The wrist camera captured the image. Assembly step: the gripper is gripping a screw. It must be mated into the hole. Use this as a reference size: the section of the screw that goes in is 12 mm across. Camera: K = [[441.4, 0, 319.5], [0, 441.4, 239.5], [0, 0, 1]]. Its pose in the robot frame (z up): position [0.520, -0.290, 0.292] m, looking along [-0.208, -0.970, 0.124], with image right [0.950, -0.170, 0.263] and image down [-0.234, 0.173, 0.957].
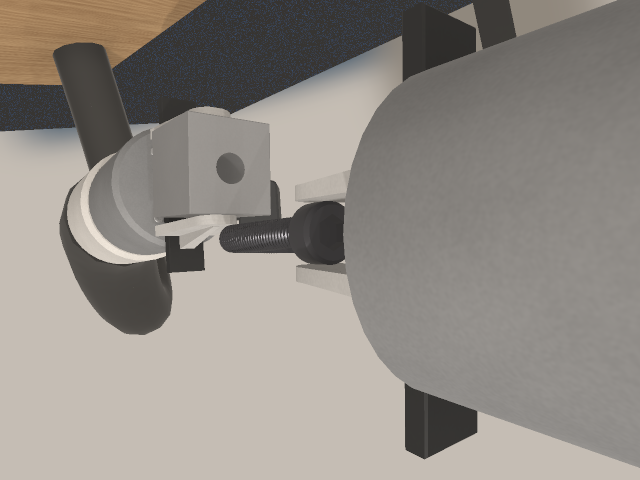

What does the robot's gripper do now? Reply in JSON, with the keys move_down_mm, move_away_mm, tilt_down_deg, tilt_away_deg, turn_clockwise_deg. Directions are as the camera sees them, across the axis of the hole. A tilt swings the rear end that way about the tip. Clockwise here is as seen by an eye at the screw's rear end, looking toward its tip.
{"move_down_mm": -29.8, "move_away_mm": 6.9, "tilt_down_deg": 2, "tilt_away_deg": 3, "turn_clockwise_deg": 0}
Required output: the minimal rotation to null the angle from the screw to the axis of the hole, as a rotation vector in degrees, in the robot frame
[2, -2, -3]
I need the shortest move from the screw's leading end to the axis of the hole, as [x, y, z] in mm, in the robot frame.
[8.5, -6.5, -28.6]
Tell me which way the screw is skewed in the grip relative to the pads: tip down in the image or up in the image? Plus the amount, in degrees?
2 deg down
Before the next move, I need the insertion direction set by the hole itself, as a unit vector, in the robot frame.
[-0.75, -0.66, -0.07]
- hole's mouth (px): (230, 168)
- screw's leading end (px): (231, 239)
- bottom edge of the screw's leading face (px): (234, 252)
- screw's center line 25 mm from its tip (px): (258, 237)
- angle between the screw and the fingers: 4 deg
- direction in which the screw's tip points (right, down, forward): [-0.56, 0.02, 0.82]
